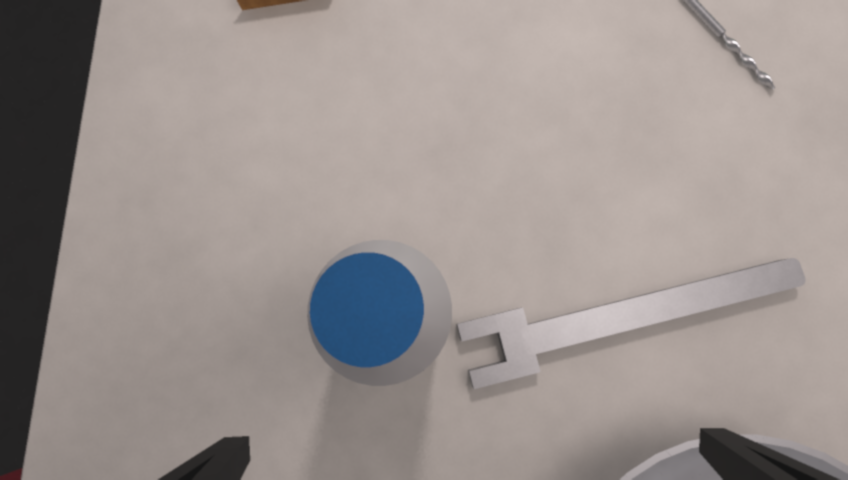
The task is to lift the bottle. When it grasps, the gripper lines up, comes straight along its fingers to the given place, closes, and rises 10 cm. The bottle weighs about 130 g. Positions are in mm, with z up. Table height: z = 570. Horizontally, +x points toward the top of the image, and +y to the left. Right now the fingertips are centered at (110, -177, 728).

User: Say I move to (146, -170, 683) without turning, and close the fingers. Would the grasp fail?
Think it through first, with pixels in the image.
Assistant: Open fingertips: (283, 277) and (579, 273)
Their height above the table: 113 mm
Way in: clear.
The fingers overlap it by 22 mm from their tips.
Width at the pads: 28 mm
Once gripped, the pads press on it about 15° from head-on.
Weight: about 130 g
Center of mass: (387, 312)
The pads can hold that.
Answer: No.

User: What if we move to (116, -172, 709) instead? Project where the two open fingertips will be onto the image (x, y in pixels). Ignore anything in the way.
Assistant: (257, 398) and (631, 392)

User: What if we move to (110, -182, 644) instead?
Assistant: (344, 388) and (586, 384)

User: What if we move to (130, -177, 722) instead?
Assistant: (265, 335) and (675, 329)
